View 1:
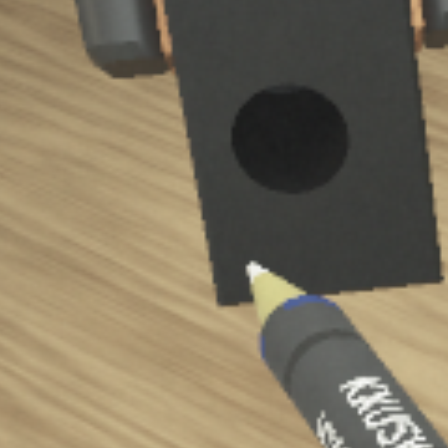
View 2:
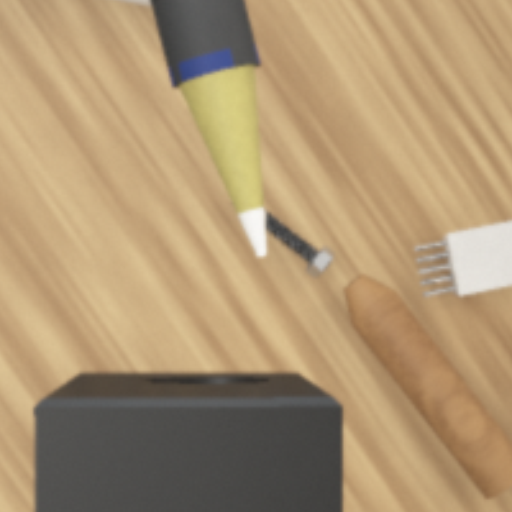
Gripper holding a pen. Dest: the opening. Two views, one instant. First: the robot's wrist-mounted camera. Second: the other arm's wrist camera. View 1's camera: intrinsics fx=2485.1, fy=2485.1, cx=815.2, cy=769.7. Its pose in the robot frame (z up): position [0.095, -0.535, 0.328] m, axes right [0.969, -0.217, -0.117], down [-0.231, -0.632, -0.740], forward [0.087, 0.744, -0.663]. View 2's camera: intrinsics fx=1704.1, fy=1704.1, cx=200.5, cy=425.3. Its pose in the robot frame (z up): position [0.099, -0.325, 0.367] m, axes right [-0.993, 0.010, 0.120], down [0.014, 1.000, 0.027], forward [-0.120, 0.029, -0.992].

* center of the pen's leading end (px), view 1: (252, 267)
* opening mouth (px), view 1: (290, 139)
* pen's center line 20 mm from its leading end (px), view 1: (321, 360)
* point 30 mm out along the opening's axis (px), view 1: (308, 290)
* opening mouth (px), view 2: (207, 380)
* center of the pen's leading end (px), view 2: (262, 255)
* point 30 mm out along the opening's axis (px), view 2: (206, 8)
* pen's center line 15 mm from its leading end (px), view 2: (218, 83)
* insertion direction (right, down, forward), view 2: [0.00, 1.00, 0.08]
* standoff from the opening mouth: 10 mm
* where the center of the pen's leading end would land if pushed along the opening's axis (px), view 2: (262, 376)
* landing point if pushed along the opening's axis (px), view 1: (248, 217)
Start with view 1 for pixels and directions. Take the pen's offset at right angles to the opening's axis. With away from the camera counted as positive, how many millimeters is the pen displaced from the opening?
7 mm
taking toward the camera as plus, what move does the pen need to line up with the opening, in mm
+7 mm
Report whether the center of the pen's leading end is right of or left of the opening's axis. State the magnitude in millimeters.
4 mm left
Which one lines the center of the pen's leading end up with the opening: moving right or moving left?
right
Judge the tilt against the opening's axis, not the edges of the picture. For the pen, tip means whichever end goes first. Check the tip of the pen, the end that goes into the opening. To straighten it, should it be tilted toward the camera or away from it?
Toward the camera
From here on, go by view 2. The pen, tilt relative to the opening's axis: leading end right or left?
right
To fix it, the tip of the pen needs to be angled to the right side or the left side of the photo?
It needs to be angled to the left side.
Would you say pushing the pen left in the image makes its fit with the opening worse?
No
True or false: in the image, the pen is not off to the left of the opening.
True
